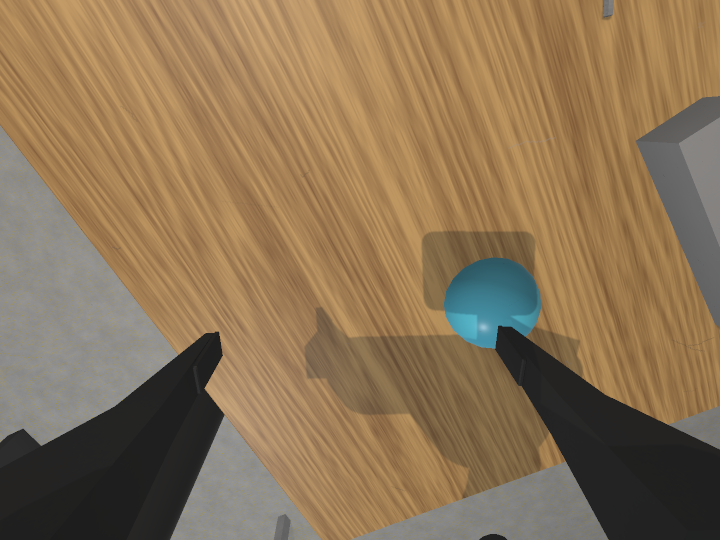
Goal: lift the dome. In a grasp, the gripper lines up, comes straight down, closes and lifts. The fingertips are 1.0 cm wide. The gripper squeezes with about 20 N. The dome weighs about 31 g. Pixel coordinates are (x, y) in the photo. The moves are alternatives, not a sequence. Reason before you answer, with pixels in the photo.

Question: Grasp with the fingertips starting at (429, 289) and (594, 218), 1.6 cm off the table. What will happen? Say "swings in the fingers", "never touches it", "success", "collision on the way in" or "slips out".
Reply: Way in: clear.
Between the pads: nothing. They close 0.3 cm to the side of it.
Answer: never touches it

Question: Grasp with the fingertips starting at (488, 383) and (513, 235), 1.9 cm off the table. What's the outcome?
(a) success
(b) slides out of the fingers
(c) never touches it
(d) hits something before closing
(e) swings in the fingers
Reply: Way in: clear.
The fingers overlap it by 1.1 cm from their tips.
They meet a corner or a slope.
That's too steep for friction to hold.
Answer: b
